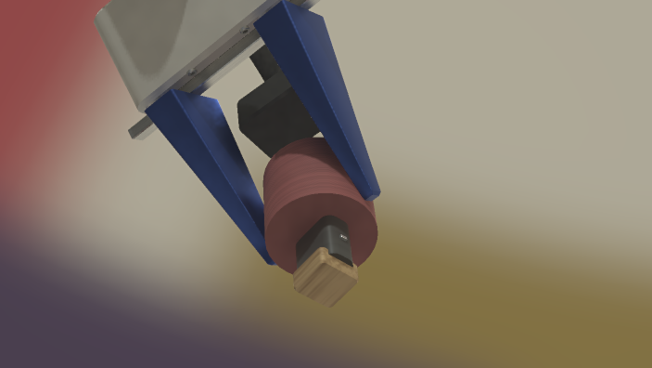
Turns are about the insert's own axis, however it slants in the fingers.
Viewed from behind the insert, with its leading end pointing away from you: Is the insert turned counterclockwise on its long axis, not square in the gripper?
no

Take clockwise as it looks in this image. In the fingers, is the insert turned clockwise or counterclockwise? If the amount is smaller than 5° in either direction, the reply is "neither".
counterclockwise

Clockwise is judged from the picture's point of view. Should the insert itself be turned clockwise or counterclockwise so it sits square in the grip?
clockwise

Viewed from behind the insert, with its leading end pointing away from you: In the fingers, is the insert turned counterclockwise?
no

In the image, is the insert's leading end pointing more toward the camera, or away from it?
toward
